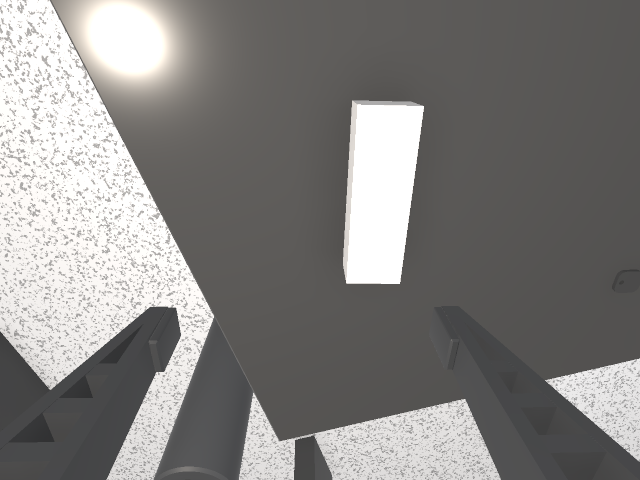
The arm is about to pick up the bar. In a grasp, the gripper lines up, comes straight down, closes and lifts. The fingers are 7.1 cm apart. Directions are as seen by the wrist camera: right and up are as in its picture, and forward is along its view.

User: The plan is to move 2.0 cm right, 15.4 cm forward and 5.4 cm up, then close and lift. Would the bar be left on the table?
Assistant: Yes

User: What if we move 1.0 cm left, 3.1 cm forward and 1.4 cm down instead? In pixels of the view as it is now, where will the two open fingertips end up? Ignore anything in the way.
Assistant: (183, 340) and (378, 339)

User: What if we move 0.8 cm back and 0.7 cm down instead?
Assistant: (167, 354) and (439, 352)
